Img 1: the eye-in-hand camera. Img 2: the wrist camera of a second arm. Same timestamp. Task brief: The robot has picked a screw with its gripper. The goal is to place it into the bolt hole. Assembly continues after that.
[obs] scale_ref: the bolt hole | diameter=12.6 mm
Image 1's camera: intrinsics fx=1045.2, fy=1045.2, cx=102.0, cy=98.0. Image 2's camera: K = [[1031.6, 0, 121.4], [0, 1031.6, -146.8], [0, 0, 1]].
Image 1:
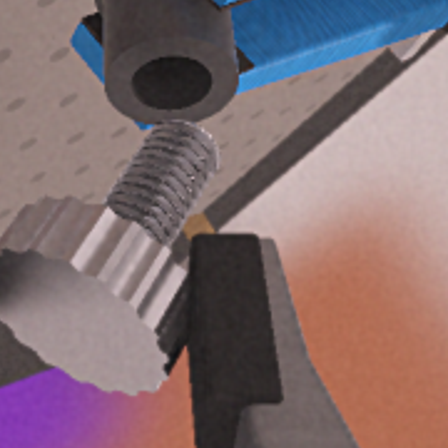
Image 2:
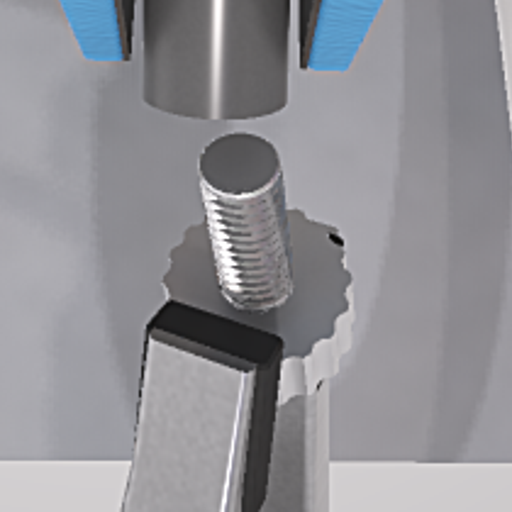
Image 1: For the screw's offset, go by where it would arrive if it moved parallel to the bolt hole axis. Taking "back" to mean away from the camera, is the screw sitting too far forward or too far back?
too far back

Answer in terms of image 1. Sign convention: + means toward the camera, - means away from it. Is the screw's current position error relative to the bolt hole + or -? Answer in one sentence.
The error is -.

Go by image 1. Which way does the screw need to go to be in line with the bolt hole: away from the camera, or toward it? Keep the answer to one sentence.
It needs to go toward the camera.

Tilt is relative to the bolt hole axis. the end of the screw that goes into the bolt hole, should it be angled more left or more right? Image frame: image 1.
left

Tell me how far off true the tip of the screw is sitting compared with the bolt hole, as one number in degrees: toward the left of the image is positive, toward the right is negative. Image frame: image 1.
-28.8°

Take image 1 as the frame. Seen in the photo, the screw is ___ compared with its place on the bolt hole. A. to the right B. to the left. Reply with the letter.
A

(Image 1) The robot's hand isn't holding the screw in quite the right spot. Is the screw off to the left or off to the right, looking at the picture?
It's off to the right.

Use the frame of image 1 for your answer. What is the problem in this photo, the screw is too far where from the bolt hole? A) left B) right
B

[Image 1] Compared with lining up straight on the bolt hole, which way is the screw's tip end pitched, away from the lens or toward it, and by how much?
Away from the lens, 6.0°

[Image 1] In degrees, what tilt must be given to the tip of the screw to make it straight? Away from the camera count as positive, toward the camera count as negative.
-6.0°
